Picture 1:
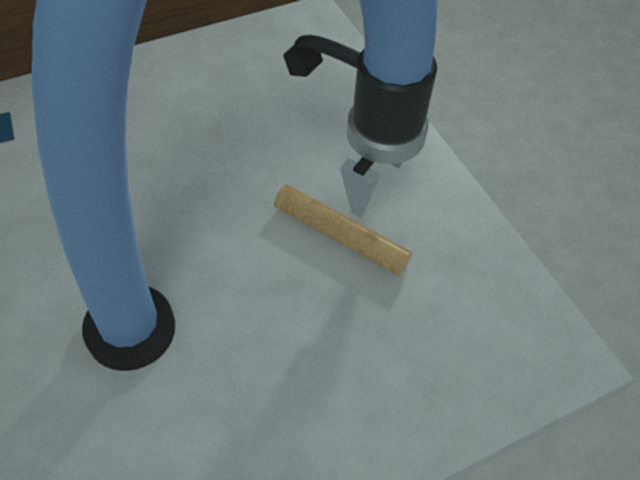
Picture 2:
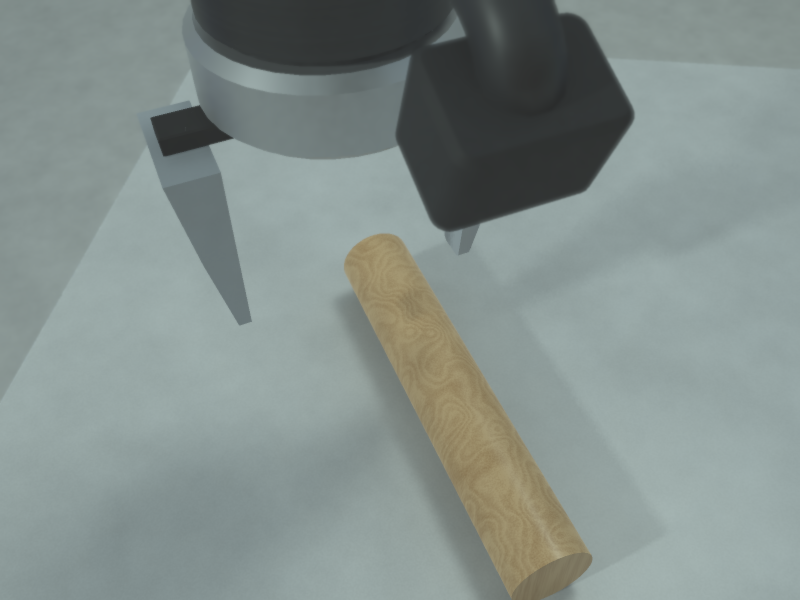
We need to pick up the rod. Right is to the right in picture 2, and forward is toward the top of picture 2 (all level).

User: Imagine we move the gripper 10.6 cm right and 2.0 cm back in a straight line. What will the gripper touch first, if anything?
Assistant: Nothing
